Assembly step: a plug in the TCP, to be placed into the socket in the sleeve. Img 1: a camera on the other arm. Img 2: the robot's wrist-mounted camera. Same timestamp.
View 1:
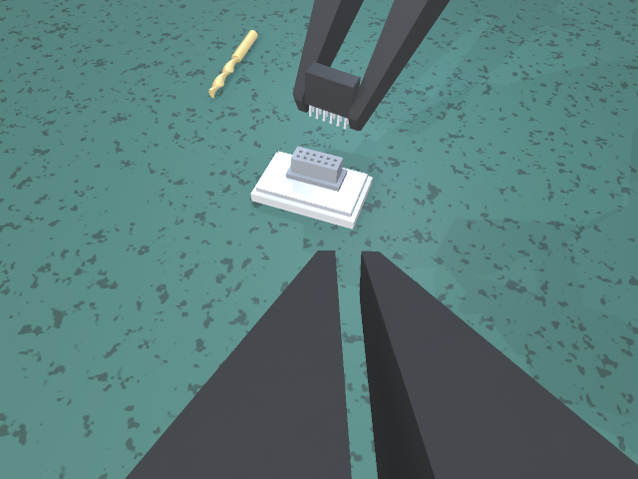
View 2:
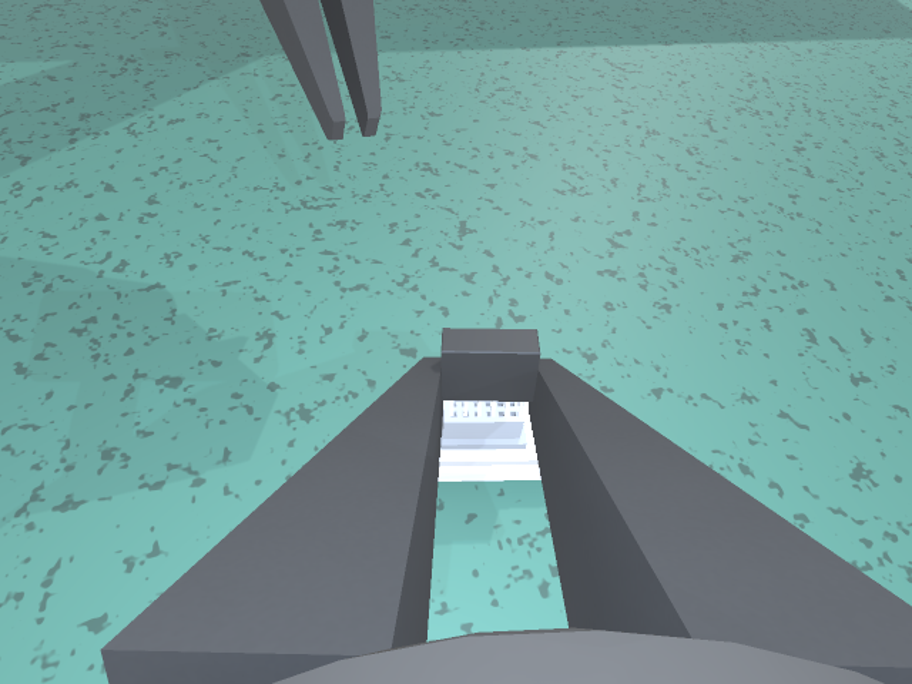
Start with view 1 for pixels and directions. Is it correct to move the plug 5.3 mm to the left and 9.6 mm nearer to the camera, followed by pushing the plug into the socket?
Not yet. Swing the plug's top 2.3° to the left and 4.8° further from the camera, pivoting on its lower end. Roll it 4.4° anticlockwise, as seen from its top. Then make that move, and guide it straight in.
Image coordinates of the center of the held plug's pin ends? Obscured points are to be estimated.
(329, 119)
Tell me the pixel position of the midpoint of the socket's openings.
(316, 158)
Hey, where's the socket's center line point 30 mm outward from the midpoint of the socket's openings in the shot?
(317, 104)
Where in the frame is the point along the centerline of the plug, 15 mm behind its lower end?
(331, 93)
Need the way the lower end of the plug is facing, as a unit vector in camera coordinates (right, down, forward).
[-0.05, 0.56, 0.83]
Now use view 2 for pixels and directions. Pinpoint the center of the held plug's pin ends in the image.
(485, 409)
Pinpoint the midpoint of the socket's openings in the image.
(483, 408)
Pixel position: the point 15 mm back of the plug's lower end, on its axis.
(488, 370)
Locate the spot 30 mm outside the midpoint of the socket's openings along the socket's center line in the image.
(496, 339)
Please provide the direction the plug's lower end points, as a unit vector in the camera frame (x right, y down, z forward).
[0.00, 0.72, 0.70]
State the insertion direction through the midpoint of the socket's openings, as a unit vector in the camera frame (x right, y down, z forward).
[-0.07, 0.67, 0.74]
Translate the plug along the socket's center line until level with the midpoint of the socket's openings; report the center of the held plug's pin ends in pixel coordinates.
(479, 440)
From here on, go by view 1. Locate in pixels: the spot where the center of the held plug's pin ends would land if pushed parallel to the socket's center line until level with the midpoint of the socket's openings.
(328, 144)
